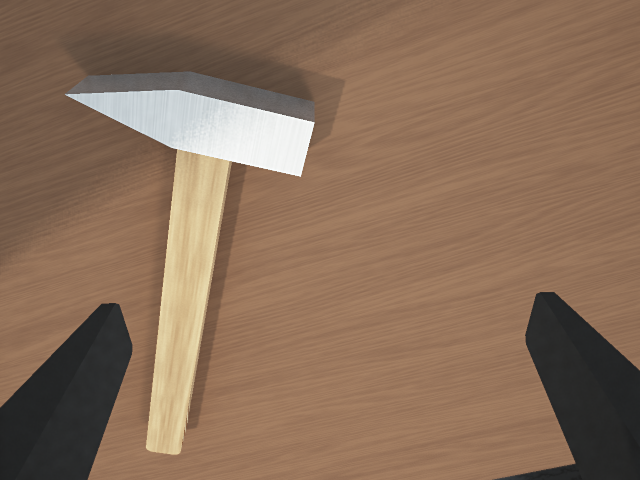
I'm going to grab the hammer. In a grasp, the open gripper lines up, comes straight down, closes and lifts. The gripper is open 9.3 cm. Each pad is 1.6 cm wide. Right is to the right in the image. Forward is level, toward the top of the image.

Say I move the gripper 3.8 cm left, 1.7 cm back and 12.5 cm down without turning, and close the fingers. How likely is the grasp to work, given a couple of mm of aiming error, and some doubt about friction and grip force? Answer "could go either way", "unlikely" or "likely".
could go either way
